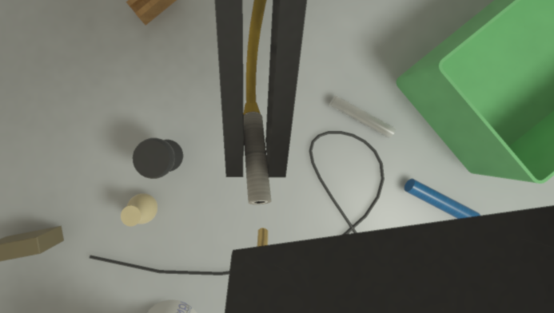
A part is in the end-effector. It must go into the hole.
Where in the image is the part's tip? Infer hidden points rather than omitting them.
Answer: (263, 229)
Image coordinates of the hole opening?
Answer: (259, 202)
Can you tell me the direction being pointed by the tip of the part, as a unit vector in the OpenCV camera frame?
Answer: [0.11, -0.73, 0.67]
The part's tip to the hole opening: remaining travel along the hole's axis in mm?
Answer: 10 mm
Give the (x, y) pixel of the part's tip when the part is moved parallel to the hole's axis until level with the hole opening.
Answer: (260, 204)
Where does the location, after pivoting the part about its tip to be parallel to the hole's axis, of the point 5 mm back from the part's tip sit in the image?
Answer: (264, 243)
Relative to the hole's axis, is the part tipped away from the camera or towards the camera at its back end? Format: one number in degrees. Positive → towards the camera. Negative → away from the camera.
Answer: 18
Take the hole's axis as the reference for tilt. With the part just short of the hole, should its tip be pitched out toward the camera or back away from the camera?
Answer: Out toward the camera
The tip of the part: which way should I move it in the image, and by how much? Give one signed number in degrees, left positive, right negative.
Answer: 8°
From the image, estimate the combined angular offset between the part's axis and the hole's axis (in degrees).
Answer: 20
